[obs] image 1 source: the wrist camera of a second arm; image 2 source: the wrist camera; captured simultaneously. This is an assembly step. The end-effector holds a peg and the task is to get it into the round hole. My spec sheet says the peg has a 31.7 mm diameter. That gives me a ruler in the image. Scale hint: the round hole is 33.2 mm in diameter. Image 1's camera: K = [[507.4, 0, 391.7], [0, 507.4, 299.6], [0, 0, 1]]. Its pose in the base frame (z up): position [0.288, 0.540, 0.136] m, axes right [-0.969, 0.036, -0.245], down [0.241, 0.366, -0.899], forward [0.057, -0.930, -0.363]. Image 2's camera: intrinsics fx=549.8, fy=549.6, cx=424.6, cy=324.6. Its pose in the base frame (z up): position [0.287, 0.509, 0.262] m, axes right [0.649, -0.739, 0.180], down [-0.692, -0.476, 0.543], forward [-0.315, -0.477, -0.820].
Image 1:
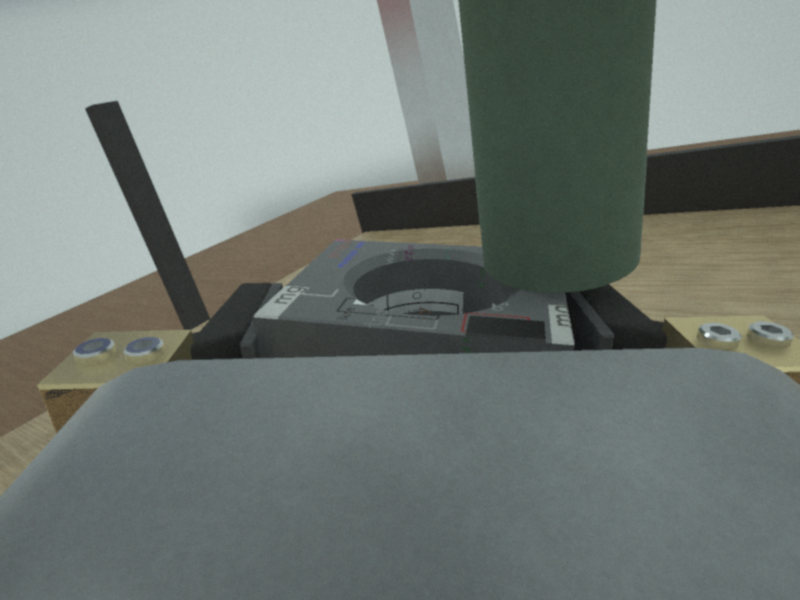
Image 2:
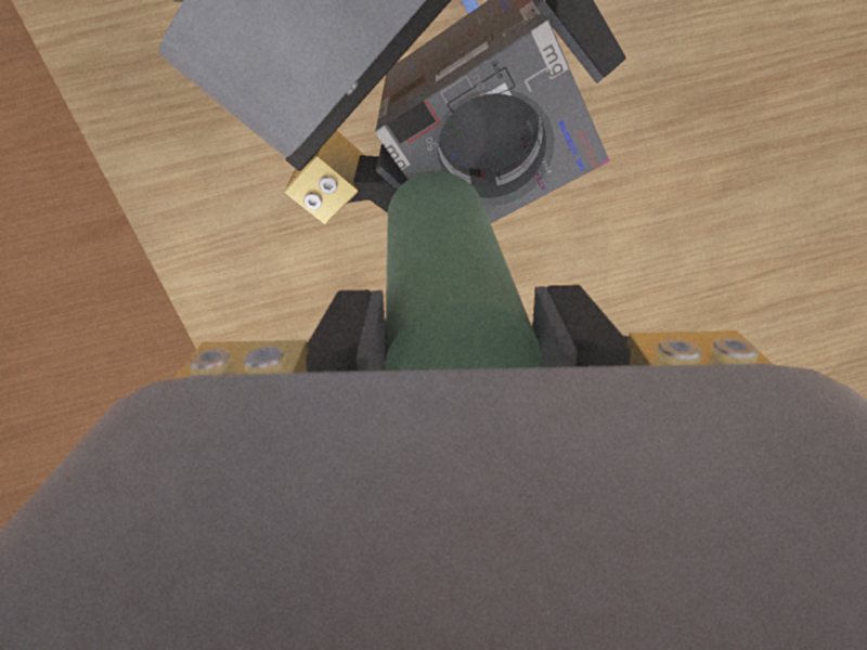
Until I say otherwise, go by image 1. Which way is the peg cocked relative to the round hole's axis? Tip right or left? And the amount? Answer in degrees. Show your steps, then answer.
Tip at (558, 256)
30 mm back along its center line: (555, 110)
If it were straight, that would be at (575, 107)
The difference has a component of 21.7 px left
At about 5.55 px/mm, that's 21.7 / 5.55 = 3.9 mm
Its back end leans asin(3.9 / 30) = 7° that way, so its tip points right
Answer: 7° right
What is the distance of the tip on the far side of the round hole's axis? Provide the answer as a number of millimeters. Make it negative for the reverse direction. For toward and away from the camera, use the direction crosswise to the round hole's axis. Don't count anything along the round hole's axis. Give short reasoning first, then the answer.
Image 1: tip at (558, 256), round hole at (431, 276)
Image 2: tip at (435, 219), round hole at (492, 151)
Let g be the gap along the axis, d the offset away from image 1's camera, and s the offset to the right in image 1
s ≈ 26.2 mm
In image 1 it looks 4.4 mm out along the axis: 0.93 g + 0.37 d - 0.05 s = 4.4
In image 2 it looks 16.0 mm out along the axis: 0.41 g + 0.87 d + 0.28 s = 16.0
Solving: g = 2.7 mm, d = 8.7 mm
Answer: +8.7
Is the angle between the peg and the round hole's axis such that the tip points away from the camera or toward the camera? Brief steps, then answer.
If it were straight, the peg would be seen about 71° from end-on
It's seen about 65° from end-on
Its back end leans 71 - 65 = 6° toward the camera, so its tip points away from the camera
Answer: away
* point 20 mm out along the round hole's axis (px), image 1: (432, 181)
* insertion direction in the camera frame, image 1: [0.02, 0.91, 0.41]
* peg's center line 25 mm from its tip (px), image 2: (441, 251)
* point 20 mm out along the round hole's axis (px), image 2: (498, 182)
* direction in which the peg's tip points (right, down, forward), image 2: [-0.05, -0.53, 0.84]
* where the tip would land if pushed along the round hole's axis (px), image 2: (435, 215)
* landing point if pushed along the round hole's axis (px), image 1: (556, 268)
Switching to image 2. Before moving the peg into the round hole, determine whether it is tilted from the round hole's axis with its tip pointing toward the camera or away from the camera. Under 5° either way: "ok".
away
